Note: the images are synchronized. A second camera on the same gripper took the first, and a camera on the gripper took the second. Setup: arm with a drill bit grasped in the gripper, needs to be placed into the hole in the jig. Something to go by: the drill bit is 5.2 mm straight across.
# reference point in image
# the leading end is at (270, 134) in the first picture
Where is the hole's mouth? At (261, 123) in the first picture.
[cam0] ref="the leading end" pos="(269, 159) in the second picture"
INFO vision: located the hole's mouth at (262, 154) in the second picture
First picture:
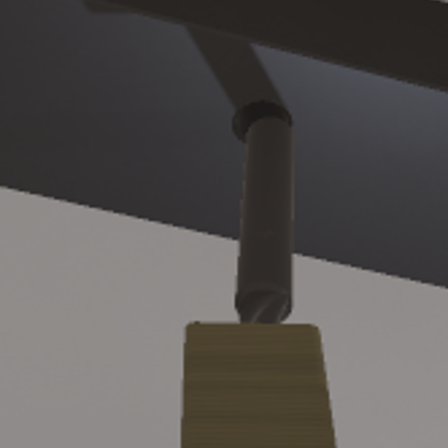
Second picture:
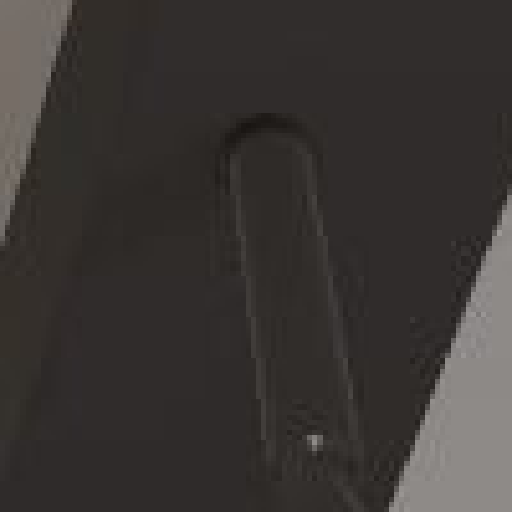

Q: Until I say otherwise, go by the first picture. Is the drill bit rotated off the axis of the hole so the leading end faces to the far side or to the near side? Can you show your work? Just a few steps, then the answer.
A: If it were straight, the drill bit would be seen about 38° from end-on
It's seen about 31° from end-on
Its back end leans 38 - 31 = 7° to the near side, so its leading end points to the far side
So: far side
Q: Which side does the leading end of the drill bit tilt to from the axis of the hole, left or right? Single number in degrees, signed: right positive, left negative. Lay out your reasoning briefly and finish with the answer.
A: Leading end at (270, 134)
20 mm back along its center line: (266, 244)
If it were straight, that would be at (277, 263)
The difference has a component of 10.5 px left
At about 10.48 px/mm, that's 10.5 / 10.48 = 1.0 mm
Its back end leans asin(1.0 / 20) = 3° that way, so its leading end points right
So: 3
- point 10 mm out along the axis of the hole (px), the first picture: (264, 182)
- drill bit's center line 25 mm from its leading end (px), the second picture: (309, 421)
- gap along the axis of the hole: 2.0 mm
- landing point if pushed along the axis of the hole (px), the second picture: (262, 143)
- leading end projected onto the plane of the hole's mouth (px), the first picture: (269, 123)
